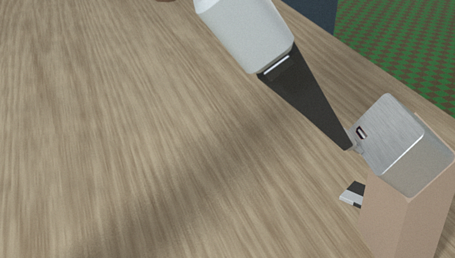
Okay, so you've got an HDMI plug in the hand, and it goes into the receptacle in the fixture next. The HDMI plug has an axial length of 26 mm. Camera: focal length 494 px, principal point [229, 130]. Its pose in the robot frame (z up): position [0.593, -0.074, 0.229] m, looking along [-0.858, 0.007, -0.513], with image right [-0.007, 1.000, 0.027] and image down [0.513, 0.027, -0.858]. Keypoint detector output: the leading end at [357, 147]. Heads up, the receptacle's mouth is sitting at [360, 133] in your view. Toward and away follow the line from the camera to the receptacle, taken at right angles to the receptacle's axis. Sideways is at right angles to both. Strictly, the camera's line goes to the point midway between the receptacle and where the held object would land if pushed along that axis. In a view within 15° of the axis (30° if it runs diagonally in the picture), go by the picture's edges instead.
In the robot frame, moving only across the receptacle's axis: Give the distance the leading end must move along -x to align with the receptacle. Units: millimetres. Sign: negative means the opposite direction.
+11

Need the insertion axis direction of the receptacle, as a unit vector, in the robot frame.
[-0.13, 0.77, -0.62]

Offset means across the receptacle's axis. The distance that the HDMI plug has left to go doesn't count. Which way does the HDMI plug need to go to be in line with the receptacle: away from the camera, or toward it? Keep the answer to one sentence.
It needs to go away from the camera.

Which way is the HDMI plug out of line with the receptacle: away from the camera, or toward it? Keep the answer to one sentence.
It is out of line toward the camera.

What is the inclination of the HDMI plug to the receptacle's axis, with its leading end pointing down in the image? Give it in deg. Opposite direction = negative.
0

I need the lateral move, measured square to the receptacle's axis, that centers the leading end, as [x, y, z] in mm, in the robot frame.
[-11.0, 2.8, 5.8]

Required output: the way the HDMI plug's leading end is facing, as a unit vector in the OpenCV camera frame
[0.76, 0.49, 0.44]

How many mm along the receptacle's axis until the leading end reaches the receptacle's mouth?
1 mm

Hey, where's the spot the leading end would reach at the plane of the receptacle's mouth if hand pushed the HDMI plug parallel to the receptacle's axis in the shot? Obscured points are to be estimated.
[358, 148]
